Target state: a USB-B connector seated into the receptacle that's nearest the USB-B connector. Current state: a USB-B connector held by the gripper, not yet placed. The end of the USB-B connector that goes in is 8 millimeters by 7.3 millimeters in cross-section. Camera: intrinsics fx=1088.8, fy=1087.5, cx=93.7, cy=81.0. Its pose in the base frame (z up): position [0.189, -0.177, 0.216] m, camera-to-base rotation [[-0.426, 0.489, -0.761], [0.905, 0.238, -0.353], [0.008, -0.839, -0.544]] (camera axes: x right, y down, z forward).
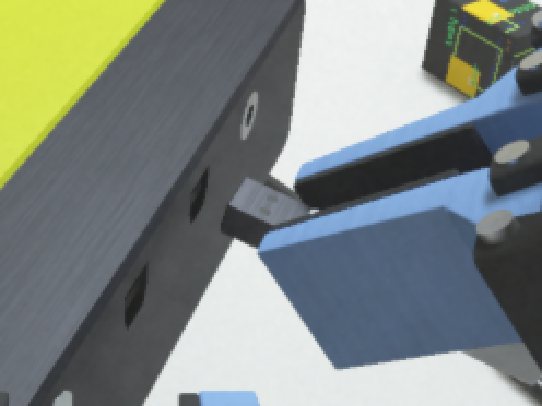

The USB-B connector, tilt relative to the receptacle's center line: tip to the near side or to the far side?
near side
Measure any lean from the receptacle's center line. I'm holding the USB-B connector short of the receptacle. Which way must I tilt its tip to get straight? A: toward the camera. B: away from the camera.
B
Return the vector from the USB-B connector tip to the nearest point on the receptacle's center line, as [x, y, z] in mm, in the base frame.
[0.0, 0.0, 0.0]
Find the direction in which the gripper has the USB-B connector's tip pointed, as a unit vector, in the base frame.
[-0.03, -0.98, 0.18]
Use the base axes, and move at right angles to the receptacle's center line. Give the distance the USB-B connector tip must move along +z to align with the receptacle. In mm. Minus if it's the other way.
0
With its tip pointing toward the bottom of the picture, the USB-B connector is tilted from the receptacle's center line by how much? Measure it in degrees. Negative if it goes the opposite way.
-9
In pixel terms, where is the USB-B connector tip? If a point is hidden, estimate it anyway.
x=230, y=205
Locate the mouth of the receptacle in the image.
x=198, y=196
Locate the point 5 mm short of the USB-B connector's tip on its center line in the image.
x=258, y=219
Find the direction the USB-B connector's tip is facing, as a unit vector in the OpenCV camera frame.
[-0.88, -0.40, 0.27]
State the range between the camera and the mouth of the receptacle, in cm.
18.2 cm
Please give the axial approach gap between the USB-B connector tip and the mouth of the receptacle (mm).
6
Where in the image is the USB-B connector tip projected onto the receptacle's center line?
x=230, y=206
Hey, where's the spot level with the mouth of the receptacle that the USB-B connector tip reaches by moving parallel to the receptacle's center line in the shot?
x=198, y=196
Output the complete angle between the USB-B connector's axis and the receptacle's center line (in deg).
10
